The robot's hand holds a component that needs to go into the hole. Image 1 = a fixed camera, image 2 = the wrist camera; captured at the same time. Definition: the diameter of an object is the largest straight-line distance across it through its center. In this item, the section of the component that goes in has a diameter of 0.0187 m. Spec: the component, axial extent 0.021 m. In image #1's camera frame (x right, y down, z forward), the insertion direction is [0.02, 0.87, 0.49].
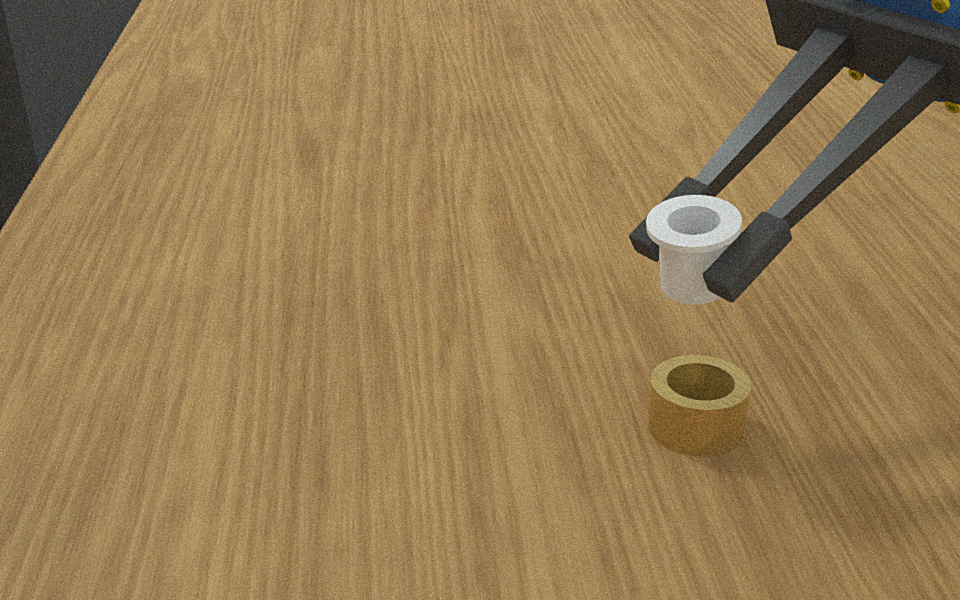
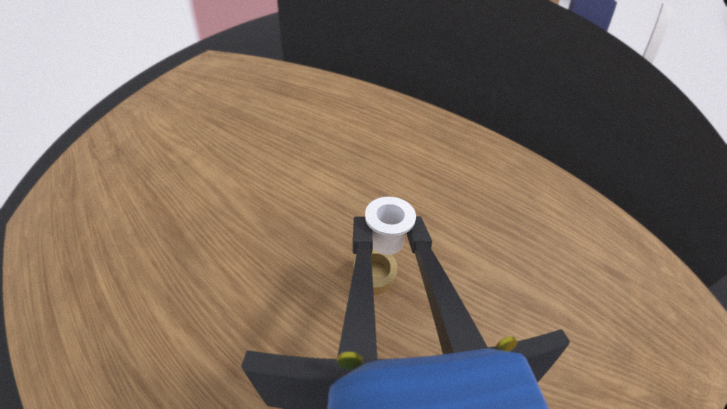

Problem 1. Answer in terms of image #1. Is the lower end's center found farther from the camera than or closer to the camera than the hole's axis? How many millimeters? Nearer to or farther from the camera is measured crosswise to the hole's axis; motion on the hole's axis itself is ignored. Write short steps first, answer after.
Image #1: lower end at x=694, y=284, hole at x=700, y=381
Image #2: lower end at x=387, y=240, hole at x=375, y=266
Let g be the gap along the axis, d the offset away from image #1's camera, and s the offset to the right in image #1
s ≈ -4.2 mm
In image #1 it looks 26.8 mm out along the axis: 0.84 g + 0.55 d = 26.8
In image #2 it looks 15.3 mm out along the axis: 0.41 g - 0.55 d - 0.73 s = 15.3
Solving: g = 31.2 mm, d = 1.0 mm
=> farther, 1.0 mm

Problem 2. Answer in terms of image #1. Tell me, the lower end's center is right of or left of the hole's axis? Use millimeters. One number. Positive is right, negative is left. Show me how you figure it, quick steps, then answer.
Lower end at x=694, y=284, hole at x=700, y=381
Gap along the axis ≈ 31.4 mm
Pushed straight in, it lands at x=686, y=378
Its miss has a component of 14.7 px left
Scale that way ≈ 3.48 px/mm
Offset = 14.7 / 3.48 = 4.2 mm
=> -4.2

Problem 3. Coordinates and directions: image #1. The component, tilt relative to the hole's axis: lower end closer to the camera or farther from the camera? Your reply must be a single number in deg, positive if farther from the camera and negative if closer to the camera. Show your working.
If it were straight, the component would be seen about 62° from end-on
It's seen about 54° from end-on
Its top leans 62 - 54 = 8° closer to the camera, so its lower end points farther from the camera
=> +8

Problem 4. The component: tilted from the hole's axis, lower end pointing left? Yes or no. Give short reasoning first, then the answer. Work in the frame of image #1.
Lower end at x=694, y=284
20 mm back along its center line: x=693, y=224
If it were straight, that would be at x=699, y=219
The difference has a component of 5.7 px left
At about 3.76 px/mm, that's 5.7 / 3.76 = 1.5 mm
Its top leans asin(1.5 / 20) = 4° that way, so its lower end points right
=> no
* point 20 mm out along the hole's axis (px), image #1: x=706, y=322
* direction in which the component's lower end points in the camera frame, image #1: [0.12, 0.80, 0.59]
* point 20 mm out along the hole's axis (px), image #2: x=378, y=253
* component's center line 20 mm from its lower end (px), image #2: x=390, y=215
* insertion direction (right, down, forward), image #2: [-0.03, 0.60, 0.80]
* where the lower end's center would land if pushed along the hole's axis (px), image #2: x=381, y=264

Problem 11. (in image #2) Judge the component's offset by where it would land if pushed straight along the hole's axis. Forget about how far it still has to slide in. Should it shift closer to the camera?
Yes

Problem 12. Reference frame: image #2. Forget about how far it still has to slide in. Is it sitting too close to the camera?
No
